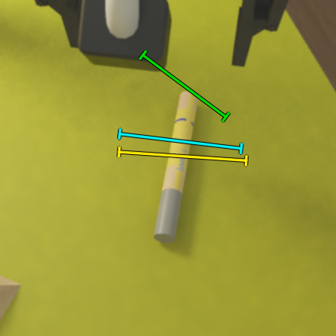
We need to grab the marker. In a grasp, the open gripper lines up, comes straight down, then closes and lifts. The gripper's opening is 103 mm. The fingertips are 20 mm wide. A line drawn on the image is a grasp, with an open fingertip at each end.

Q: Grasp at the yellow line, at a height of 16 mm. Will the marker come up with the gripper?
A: No
